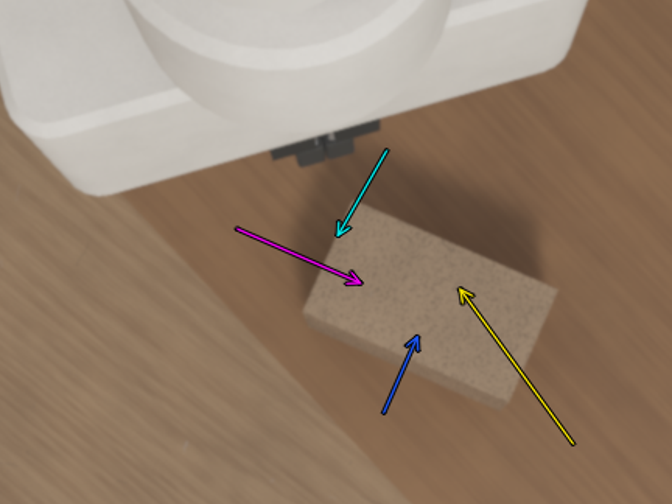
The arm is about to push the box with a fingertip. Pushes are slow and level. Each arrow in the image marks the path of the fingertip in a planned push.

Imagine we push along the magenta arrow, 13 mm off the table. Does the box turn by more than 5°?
No.
